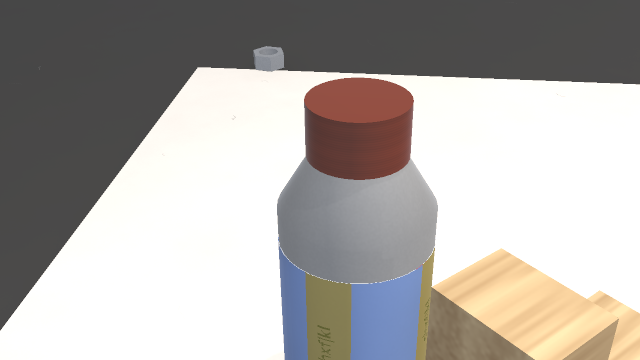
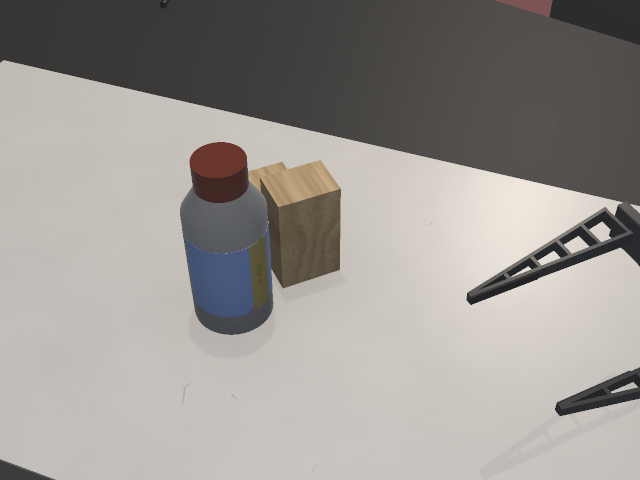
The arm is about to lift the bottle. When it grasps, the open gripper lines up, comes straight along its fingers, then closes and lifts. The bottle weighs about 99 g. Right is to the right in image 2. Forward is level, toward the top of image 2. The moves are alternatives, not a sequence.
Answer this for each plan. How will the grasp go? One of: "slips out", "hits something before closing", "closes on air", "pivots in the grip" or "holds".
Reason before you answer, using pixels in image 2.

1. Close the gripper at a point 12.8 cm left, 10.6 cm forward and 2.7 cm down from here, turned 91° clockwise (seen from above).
Open fingertips: [166, 241] and [276, 207]
Their height above the table: 6.7 cm
Way in: clear.
The fingers overlap it by 1.8 cm from their tips.
Width at the pads: 4.3 cm
Once gripped, the pads press on it about 10° from head-on.
Weight: about 99 g
Center of mass: [227, 246]
The pads can hold that.
Answer: holds

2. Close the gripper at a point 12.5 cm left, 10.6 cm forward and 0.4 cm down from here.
Open fingertips: [203, 155] and [247, 227]
Their height above the table: 9.0 cm
Way in: clear.
The fingers overlap it by 1.4 cm from their tips.
Width at the pads: 2.8 cm
Once gripped, the pads press on it about 20° from head-on.
Weight: about 99 g
Center of mass: [227, 246]
The pads can hold that.
Answer: holds

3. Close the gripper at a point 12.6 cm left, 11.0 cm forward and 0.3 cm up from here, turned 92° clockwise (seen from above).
Open fingertips: [163, 189] and [278, 157]
Their height above the table: 9.8 cm
Way in: clear.
The fingers overlap it by 1.3 cm from their tips.
Width at the pads: 2.7 cm
Once gripped, the pads press on it about 5° from head-on.
Weight: about 99 g
Center of mass: [227, 246]
The pads can hold that.
Answer: holds
